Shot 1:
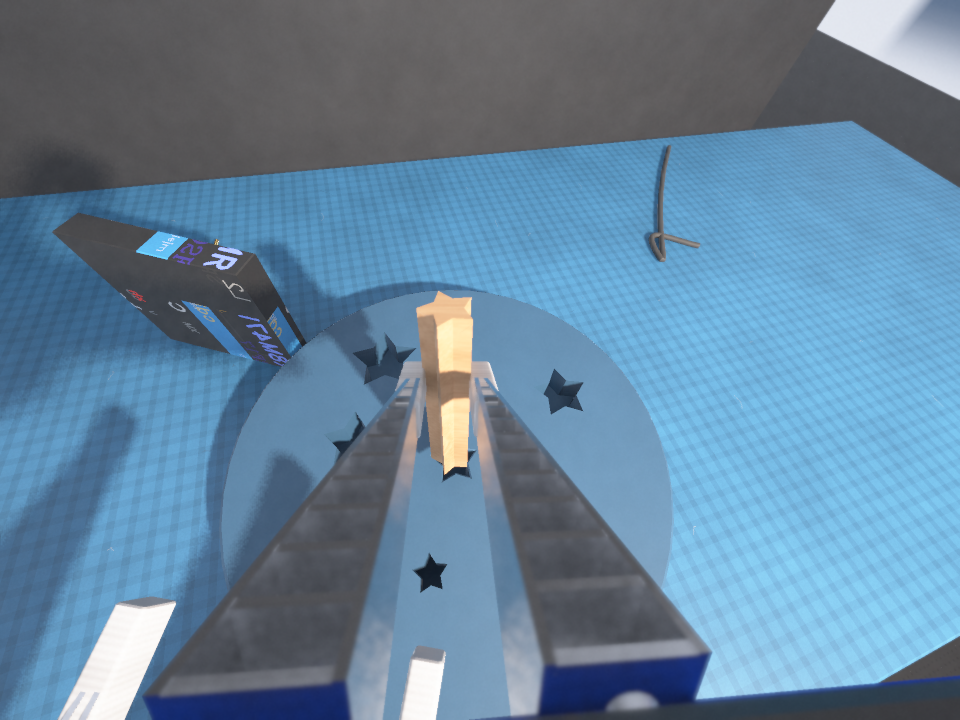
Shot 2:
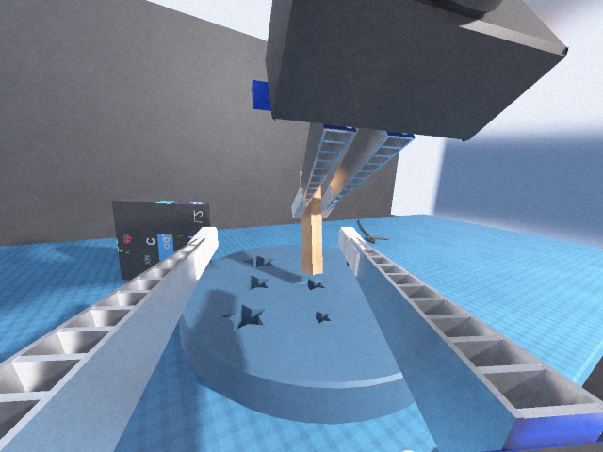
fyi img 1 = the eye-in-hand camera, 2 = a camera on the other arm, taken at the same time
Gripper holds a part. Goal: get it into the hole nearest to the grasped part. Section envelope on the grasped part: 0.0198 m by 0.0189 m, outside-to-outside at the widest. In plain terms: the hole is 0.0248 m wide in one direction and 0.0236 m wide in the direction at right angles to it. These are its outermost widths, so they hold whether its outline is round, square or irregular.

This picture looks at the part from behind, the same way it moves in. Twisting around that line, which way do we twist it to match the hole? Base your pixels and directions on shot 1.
Clockwise.
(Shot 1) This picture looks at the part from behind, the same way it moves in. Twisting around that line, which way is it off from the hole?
Counterclockwise.
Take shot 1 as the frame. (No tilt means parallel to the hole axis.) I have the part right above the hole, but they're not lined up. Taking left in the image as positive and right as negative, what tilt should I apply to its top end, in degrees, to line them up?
-1.7°
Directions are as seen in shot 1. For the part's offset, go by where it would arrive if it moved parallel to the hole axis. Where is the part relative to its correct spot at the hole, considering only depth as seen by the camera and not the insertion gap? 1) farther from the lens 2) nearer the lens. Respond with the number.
2
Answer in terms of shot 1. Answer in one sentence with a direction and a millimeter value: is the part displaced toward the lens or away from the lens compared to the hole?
It is displaced 3 mm toward the lens.
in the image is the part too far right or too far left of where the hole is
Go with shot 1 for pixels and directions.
too far left
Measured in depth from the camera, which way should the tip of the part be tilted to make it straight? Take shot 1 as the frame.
Away from the camera
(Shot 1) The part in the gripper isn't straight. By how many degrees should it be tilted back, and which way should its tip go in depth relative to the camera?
12.2°, tip away from the camera
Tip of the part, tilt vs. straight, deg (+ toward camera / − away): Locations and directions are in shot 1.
12.2°
